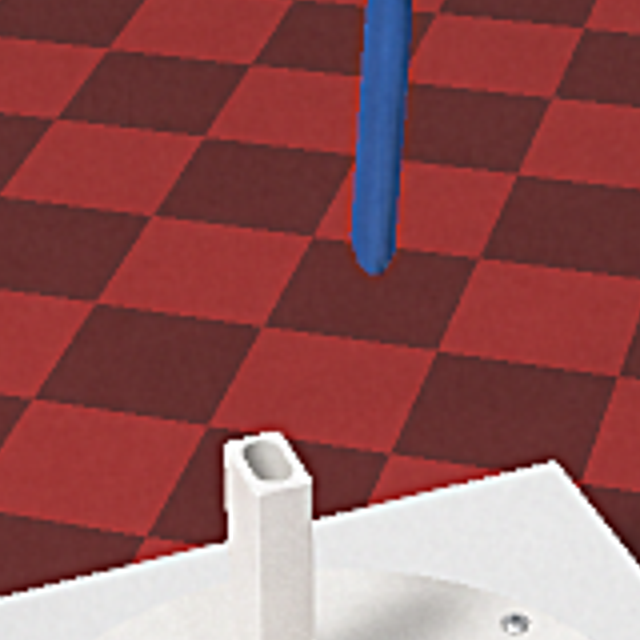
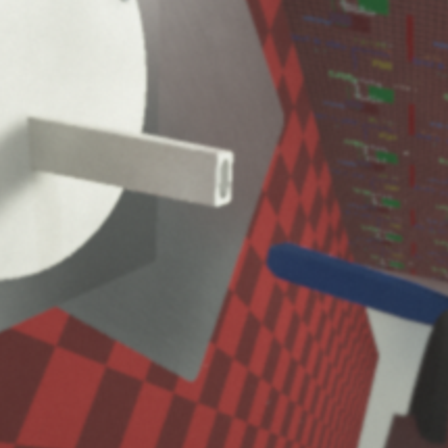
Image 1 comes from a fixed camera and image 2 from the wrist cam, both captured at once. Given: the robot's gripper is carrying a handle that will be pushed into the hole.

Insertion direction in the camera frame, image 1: [0.05, 0.79, 0.61]
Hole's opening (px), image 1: (267, 461)
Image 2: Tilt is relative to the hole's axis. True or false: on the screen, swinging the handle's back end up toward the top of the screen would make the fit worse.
False
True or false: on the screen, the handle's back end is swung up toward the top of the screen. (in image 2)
False
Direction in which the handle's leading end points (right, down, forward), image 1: [-0.02, 0.85, 0.52]
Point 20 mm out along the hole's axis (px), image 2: (287, 191)
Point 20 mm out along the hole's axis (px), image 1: (264, 362)
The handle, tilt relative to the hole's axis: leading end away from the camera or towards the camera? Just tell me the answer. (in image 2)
Away
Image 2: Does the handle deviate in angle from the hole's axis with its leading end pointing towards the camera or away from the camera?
Away
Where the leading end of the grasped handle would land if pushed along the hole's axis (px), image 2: (183, 239)
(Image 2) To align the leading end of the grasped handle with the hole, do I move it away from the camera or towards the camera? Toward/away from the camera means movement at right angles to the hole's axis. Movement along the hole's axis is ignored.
Away
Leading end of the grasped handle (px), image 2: (269, 256)
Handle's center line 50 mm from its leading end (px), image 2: (439, 310)
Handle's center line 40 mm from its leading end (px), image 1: (387, 40)
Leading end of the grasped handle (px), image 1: (371, 266)
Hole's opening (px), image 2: (224, 179)
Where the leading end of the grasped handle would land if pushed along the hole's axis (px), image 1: (371, 386)
